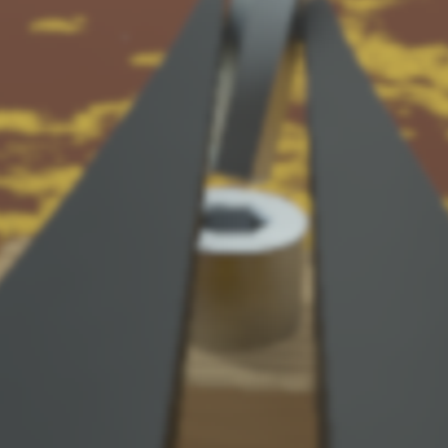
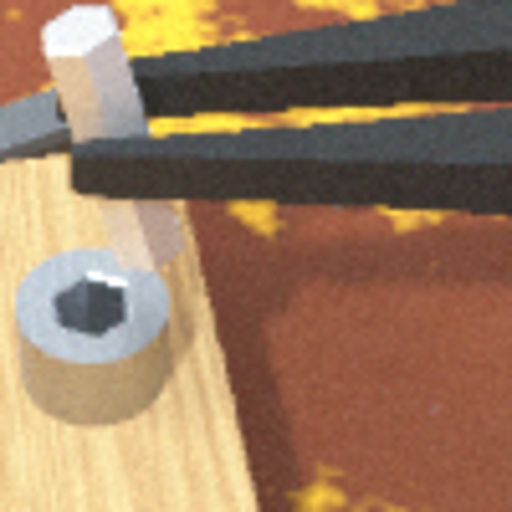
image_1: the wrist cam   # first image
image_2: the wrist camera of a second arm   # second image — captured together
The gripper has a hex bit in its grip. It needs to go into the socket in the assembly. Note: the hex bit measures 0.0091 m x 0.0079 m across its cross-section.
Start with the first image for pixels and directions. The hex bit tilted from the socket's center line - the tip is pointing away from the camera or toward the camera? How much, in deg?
Toward, 13°
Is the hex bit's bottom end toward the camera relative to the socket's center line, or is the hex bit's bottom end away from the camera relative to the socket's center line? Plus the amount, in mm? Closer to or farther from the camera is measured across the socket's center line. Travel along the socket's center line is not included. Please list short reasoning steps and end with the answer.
The first image: tip at (230, 176), socket at (230, 218)
The second image: tip at (150, 250), socket at (91, 303)
Let g be the gap along the axis, d the offset away from the first image's camera, and s the offset to the right in the first image
s ≈ -0.2 mm
In the first image it looks 4.6 mm out along the axis: 0.92 g + 0.39 d = 4.6
In the second image it looks 6.9 mm across the axis (right is positive): -0.99 d - 0.13 s = 6.9
Solving: g = 7.9 mm, d = -6.9 mm
=> Toward, 6.9 mm
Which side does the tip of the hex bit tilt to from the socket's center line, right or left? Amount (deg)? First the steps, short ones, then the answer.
Tip at (230, 176)
20 mm back along its center line: (271, 2)
If it were straight, that would be at (236, 3)
The difference has a component of 34.9 px right
At about 8.85 px/mm, that's 34.9 / 8.85 = 3.9 mm
Its upper end leans asin(3.9 / 20) = 11° that way, so its tip points left
=> Left, 11°
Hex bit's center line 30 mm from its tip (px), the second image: (78, 30)
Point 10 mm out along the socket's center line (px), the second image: (89, 245)
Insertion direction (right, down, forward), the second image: [0.06, 0.62, 0.78]
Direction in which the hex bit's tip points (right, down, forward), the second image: [0.30, 0.71, 0.63]
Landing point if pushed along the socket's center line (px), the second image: (150, 296)
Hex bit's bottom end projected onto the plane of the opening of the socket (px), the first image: (227, 243)
